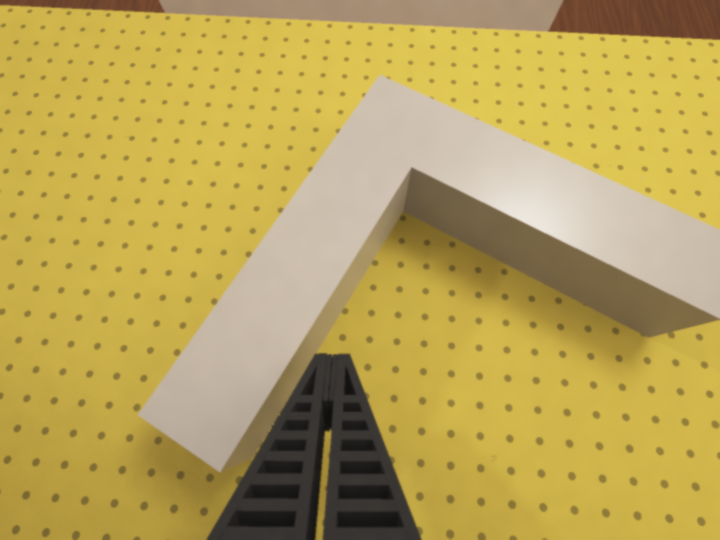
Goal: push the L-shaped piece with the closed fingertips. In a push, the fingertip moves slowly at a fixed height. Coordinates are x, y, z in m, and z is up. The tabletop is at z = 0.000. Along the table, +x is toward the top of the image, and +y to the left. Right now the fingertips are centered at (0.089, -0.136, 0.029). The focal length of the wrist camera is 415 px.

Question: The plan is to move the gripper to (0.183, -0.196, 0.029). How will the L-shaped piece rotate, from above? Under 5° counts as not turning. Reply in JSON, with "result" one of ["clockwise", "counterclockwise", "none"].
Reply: {"result": "none"}

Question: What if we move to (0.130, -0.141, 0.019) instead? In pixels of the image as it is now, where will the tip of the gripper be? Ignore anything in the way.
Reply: (350, 256)

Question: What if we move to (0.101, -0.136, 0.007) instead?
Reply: (338, 341)

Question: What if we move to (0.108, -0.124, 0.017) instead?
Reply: (302, 317)

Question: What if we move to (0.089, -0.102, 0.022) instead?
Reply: (231, 371)

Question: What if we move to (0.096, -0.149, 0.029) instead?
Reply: (373, 346)

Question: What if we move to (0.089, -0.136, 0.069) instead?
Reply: (320, 352)
